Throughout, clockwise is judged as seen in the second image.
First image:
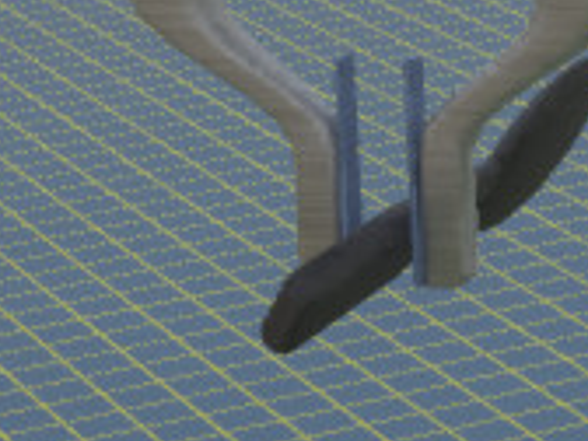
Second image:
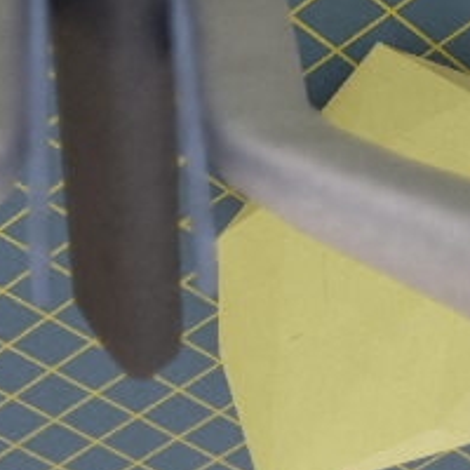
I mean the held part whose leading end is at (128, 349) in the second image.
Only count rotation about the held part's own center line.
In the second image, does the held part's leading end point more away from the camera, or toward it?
away
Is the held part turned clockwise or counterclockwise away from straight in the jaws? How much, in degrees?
counterclockwise, 31 degrees
